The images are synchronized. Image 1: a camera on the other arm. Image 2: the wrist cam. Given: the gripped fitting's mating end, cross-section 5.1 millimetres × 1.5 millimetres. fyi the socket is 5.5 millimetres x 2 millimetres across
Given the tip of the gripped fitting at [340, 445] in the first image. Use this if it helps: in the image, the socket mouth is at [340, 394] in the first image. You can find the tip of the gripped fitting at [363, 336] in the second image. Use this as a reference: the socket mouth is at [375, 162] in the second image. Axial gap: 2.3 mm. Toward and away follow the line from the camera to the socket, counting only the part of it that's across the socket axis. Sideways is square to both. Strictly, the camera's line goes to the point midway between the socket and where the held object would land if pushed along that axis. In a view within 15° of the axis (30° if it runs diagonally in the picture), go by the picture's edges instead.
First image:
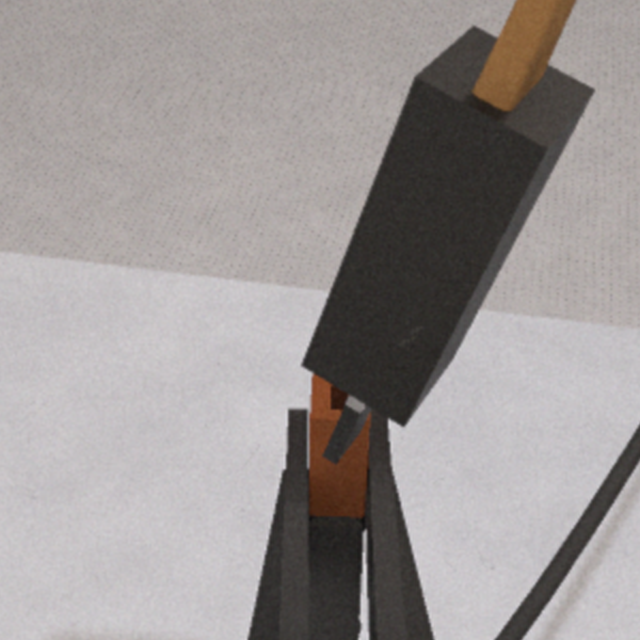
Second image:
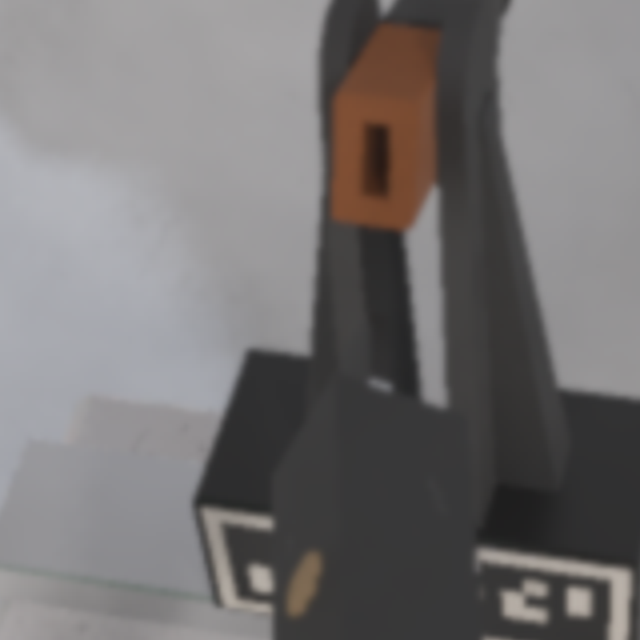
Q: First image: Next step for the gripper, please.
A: Swing the gripped fitting's rear end 15.8° to the left and 12.6° away from the viewer, pivoting on its tip. Roll it 24.7° anticlockwise, as seen from its rear end. Shift the gripped fitting 12.6 mm away from the viewer. Then push it straight in.

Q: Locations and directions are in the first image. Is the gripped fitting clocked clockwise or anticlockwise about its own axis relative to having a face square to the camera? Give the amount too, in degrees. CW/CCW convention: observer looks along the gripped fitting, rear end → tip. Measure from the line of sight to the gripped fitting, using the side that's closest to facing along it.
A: clockwise, 9.2°
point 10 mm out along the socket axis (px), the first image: [343, 310]
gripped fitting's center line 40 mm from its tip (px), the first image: [509, 81]
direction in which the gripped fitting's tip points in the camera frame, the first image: [-0.27, 0.66, 0.70]
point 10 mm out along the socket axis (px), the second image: [340, 226]
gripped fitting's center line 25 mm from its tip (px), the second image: [373, 589]
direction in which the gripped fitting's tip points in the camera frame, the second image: [-0.02, -0.82, 0.57]
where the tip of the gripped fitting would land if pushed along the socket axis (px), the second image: [370, 321]
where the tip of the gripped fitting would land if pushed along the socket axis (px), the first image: [340, 465]
